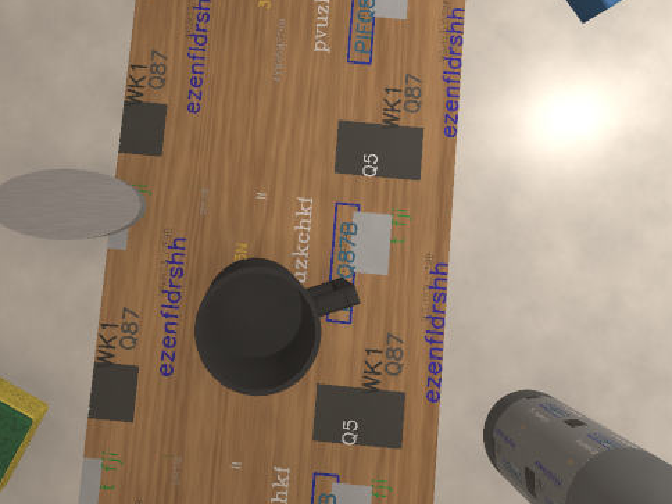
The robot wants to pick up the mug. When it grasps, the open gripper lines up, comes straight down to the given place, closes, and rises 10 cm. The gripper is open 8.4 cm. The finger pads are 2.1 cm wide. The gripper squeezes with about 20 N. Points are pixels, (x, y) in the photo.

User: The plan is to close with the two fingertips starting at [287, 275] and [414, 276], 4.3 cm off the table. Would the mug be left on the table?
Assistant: Yes
